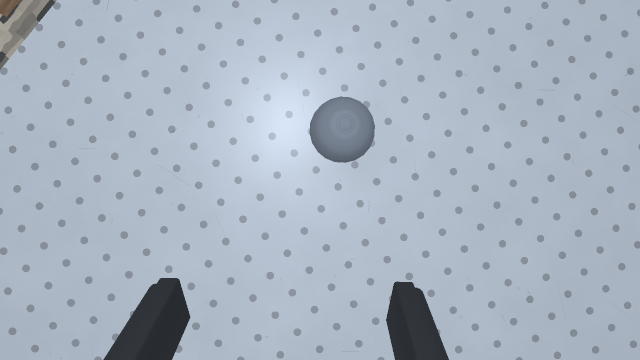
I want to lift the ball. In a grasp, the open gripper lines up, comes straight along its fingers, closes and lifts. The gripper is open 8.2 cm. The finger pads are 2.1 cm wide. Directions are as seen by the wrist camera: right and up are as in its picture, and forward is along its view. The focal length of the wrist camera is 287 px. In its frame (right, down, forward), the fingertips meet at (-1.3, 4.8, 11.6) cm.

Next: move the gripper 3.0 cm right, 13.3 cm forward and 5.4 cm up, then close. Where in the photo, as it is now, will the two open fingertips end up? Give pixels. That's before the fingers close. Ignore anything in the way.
(292, 172) and (386, 174)

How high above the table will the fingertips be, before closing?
1.6 cm

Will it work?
No.

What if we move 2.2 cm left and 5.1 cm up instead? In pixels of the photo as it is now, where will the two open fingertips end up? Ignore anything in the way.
(132, 172) and (336, 176)

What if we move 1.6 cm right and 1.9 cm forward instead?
(239, 281) and (414, 284)
